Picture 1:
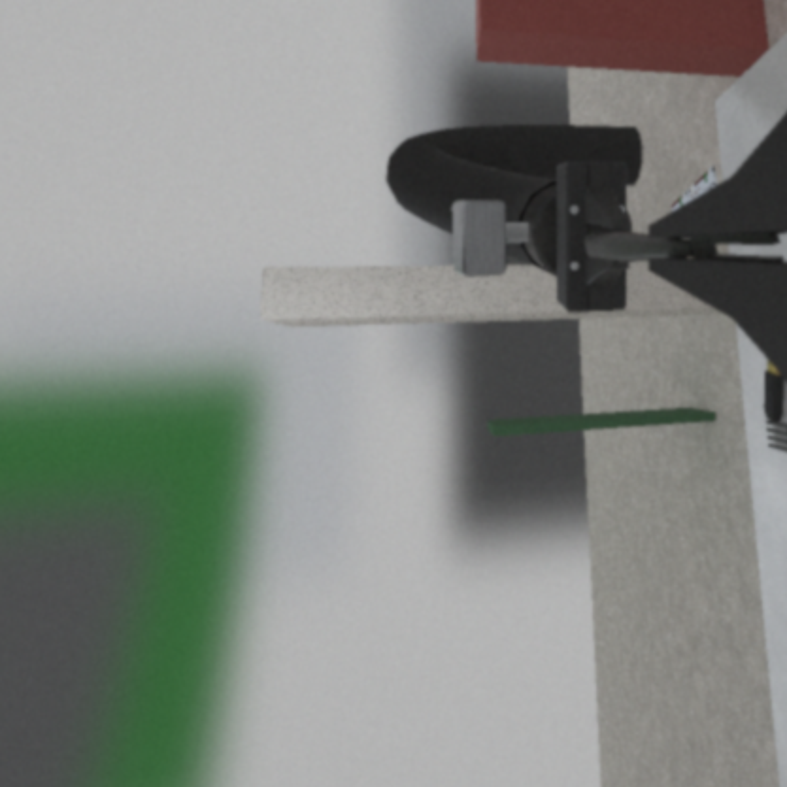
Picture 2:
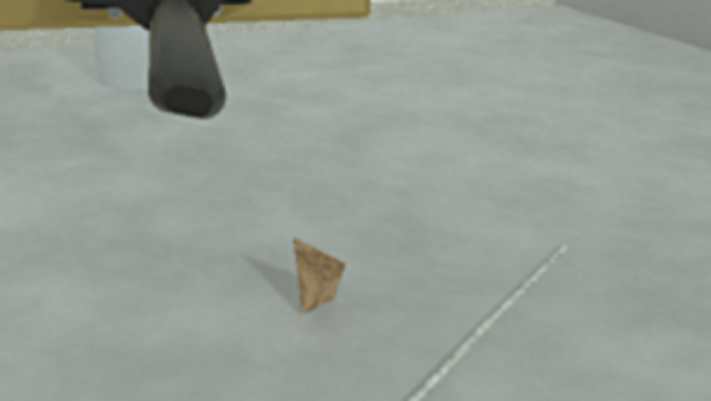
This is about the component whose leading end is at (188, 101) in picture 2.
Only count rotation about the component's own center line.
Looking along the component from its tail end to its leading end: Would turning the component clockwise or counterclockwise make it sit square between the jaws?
Clockwise
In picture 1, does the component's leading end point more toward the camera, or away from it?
Away
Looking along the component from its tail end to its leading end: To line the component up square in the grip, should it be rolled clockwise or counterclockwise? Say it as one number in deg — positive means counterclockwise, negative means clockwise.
-14
